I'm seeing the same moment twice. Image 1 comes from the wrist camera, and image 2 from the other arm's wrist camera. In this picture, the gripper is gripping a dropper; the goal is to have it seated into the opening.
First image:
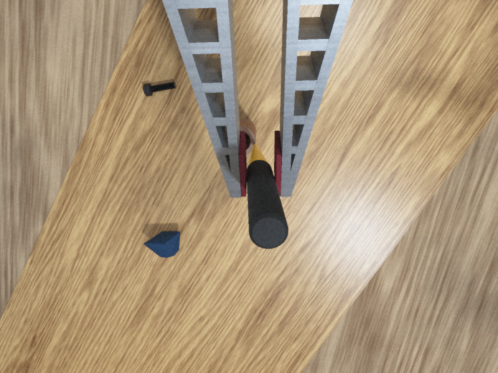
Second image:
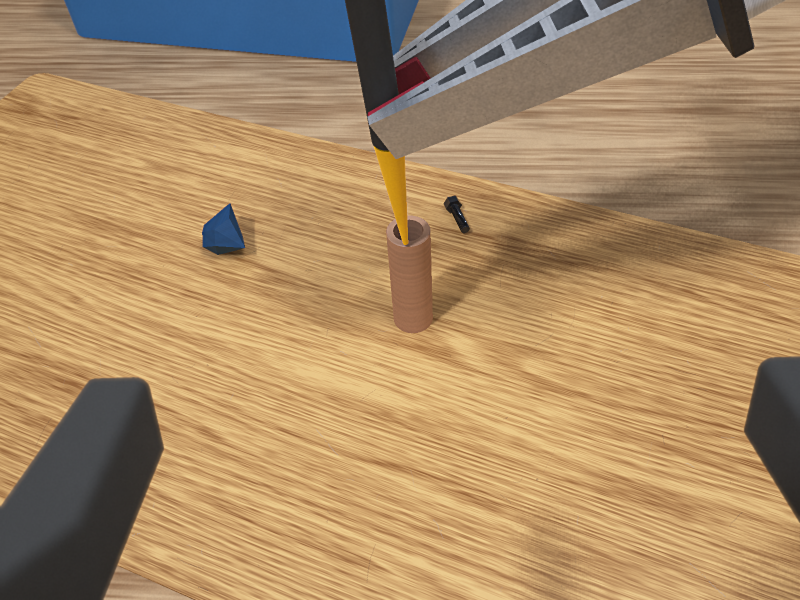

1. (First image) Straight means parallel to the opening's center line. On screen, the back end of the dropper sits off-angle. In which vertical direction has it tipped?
Down
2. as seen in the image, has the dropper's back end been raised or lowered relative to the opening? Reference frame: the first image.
it's been lowered.
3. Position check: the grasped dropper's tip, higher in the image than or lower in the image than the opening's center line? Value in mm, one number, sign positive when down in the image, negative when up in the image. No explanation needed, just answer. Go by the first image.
+2.1
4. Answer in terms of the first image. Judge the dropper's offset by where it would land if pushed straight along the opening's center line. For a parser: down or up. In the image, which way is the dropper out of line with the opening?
down
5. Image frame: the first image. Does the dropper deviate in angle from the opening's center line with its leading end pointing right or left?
Left
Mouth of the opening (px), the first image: (240, 141)
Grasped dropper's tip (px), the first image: (255, 145)
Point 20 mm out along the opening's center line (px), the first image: (238, 146)
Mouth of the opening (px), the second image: (408, 230)
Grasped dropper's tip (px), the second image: (405, 242)
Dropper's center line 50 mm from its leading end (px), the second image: (390, 150)
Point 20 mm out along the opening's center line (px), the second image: (406, 194)
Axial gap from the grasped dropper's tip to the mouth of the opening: 2.1 mm
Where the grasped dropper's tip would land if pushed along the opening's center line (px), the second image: (405, 246)
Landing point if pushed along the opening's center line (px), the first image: (255, 145)
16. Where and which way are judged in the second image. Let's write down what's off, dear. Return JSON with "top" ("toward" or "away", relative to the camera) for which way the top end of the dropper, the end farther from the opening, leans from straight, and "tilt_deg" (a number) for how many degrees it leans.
{"top": "toward", "tilt_deg": 3}
